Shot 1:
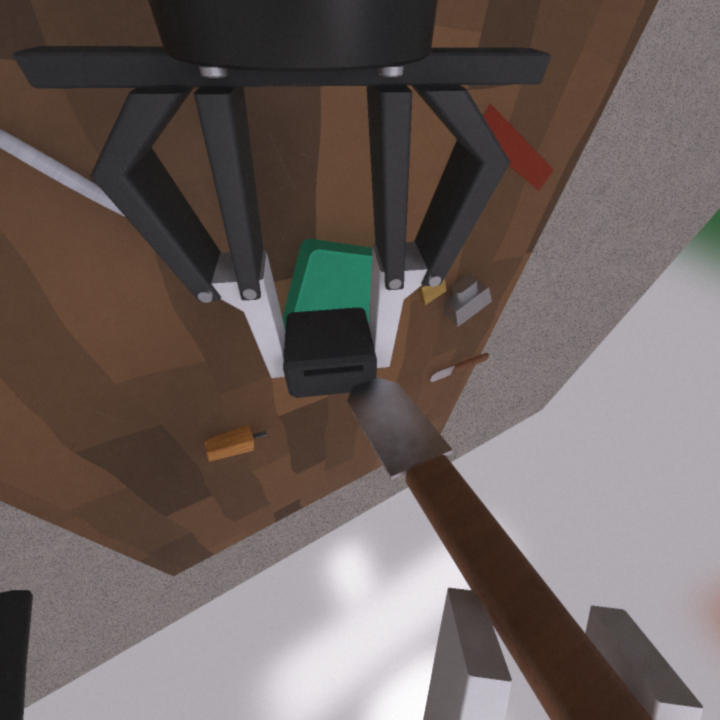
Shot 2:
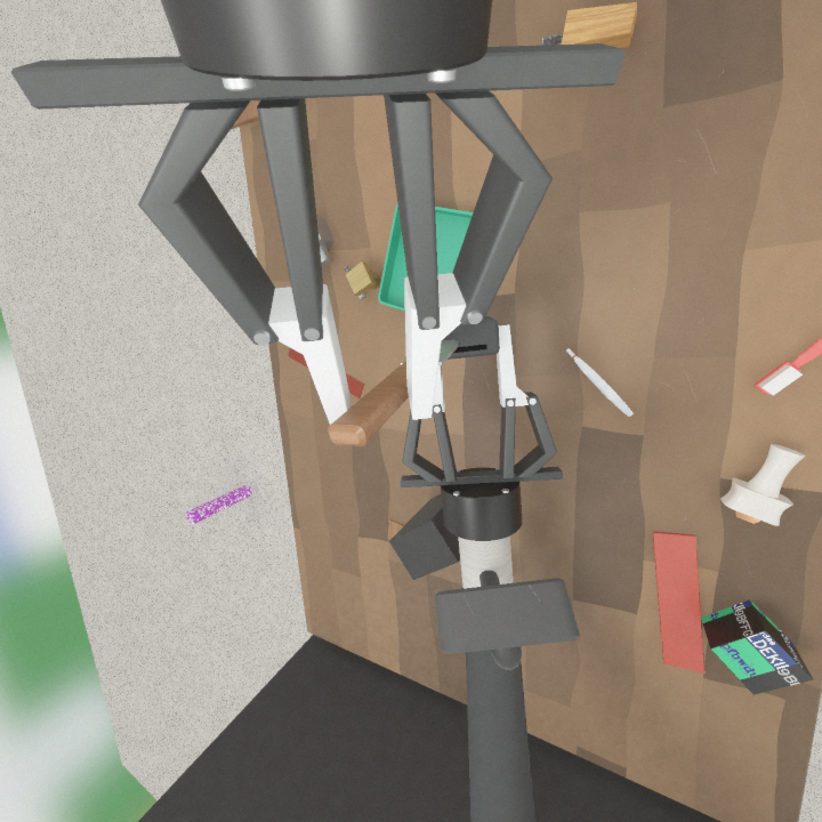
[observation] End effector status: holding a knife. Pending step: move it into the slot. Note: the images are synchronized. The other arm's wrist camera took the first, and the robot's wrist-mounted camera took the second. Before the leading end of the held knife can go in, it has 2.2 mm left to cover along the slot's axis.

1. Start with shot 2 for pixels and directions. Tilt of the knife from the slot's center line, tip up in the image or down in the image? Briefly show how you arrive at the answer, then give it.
Tip at x=445, y=341
50 mm back along its center line: x=419, y=365
If it were straight, that would be at x=442, y=351
The difference has a component of 15.5 px down in the image
At about 1.81 px/mm, that's 15.5 / 1.81 = 8.6 mm
Its tail end leans asin(8.6 / 50) = 10° that way, so its tip points up in the image
Answer: Up
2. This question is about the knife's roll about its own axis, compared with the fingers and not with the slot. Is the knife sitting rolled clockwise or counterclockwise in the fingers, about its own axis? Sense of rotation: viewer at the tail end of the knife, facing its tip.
Counterclockwise
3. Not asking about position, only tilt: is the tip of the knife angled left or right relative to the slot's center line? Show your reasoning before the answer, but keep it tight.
Tip at x=445, y=341
50 mm back along its center line: x=419, y=365
If it were straight, that would be at x=442, y=351
The difference has a component of 23.7 px left
At about 1.82 px/mm, that's 23.7 / 1.82 = 13.0 mm
Its tail end leans asin(13.0 / 50) = 15° that way, so its tip points right
Answer: Right
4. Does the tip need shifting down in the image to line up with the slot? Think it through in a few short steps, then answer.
Tip at x=445, y=341, slot at x=467, y=349
Gap along the axis ≈ 2.2 mm
Pushed straight in, it lands at x=445, y=340
Its miss has a component of 8.0 px up in the image
Scale that way ≈ 1.48 px/mm
Offset = 8.0 / 1.48 = 5.4 mm
Answer: Yes
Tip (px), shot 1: x=365, y=382
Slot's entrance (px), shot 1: x=333, y=371
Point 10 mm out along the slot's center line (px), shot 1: x=335, y=388
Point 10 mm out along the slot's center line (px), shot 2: x=467, y=351
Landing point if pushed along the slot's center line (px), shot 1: x=365, y=378
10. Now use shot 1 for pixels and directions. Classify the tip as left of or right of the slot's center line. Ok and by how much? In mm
Right, 13.5 mm
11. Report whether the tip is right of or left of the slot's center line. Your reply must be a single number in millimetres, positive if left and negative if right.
-13.5
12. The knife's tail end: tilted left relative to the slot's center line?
No
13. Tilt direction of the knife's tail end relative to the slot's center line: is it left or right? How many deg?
Right, 17 degrees
